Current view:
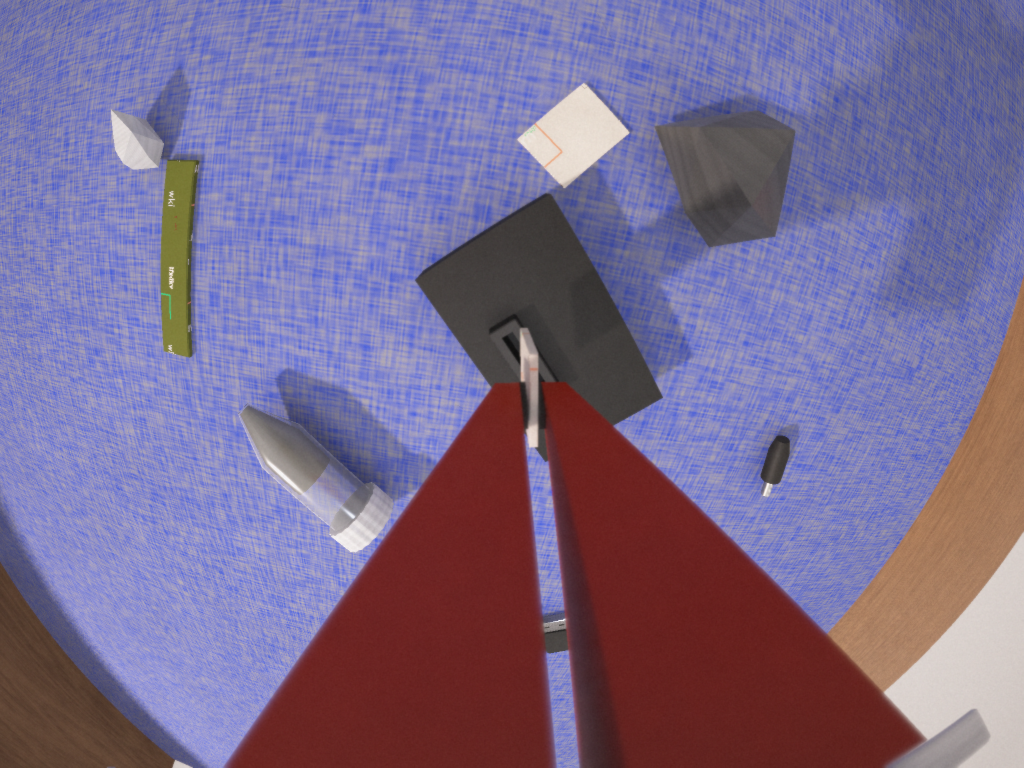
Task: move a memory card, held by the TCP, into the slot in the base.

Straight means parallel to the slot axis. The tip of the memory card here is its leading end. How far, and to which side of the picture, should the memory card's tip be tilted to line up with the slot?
2° to the right

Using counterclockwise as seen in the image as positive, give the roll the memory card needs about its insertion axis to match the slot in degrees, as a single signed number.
31

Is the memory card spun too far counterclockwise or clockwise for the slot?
Clockwise

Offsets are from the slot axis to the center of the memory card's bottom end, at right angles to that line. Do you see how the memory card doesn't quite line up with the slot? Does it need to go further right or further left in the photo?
It needs to go further right.

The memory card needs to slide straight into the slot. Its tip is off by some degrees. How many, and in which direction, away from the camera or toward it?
7 degrees, away from the camera.

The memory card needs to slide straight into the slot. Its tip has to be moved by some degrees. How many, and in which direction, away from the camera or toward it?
7 degrees, toward the camera.

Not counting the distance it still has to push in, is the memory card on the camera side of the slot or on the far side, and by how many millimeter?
On the camera side, 5.0 mm.
